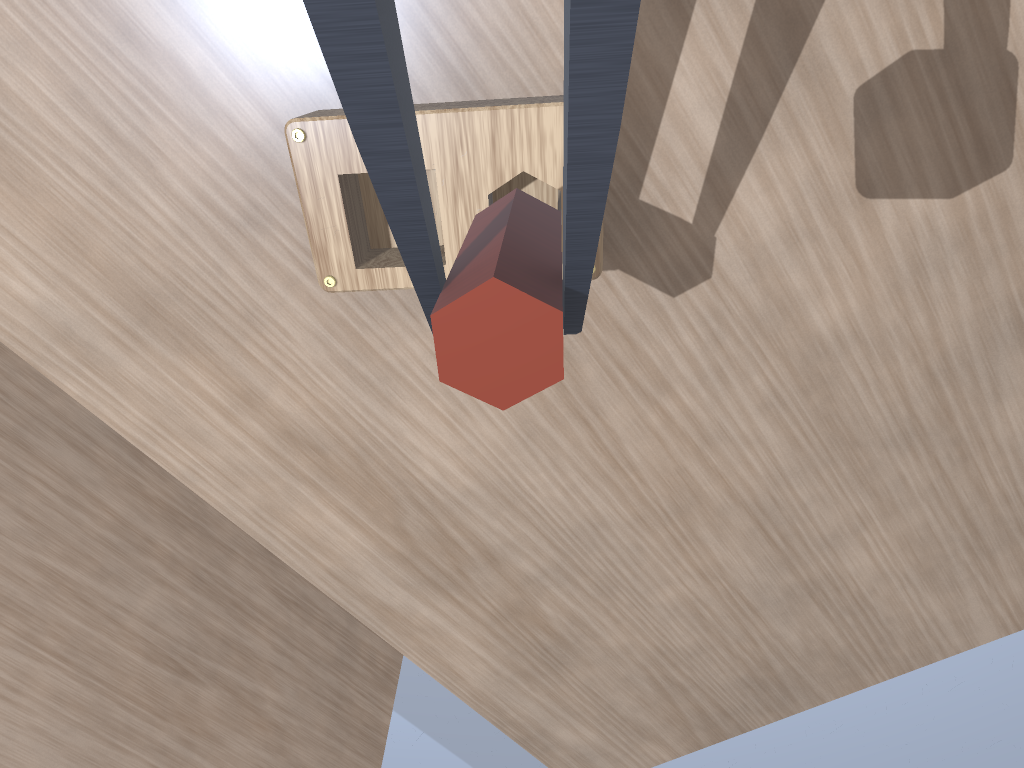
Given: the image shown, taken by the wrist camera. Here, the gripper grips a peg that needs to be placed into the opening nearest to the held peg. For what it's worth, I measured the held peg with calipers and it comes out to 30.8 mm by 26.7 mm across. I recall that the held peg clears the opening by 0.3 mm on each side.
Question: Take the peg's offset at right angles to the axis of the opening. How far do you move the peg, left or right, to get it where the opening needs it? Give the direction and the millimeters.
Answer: 2 mm right
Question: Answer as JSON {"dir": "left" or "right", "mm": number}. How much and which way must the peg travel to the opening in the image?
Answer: {"dir": "right", "mm": 2}
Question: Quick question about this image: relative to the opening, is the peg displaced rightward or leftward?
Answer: It's displaced leftward.
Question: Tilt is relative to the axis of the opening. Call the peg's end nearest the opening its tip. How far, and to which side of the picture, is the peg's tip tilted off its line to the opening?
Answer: 3° to the right
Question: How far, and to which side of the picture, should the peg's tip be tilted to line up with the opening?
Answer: 3° to the left
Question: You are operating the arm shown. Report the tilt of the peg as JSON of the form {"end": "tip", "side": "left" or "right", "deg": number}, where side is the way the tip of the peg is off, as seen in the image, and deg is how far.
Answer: {"end": "tip", "side": "right", "deg": 3}
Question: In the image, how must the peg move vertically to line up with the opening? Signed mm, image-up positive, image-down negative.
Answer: -3 mm
